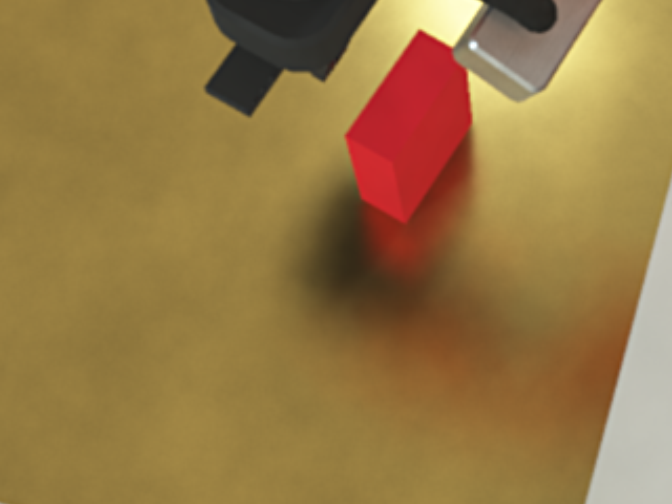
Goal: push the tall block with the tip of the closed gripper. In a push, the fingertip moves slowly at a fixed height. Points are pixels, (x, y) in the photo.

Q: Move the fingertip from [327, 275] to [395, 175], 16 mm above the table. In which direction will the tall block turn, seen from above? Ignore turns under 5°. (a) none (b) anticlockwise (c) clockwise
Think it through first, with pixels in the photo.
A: In the photo, it goes mostly up.
The center of mass is at [412, 128]. Projected to the push's height, it's at [415, 146].
The push's line passes through the center of mass.
Pushing up, through the center of mass, slides it with almost no turn.
Answer: a
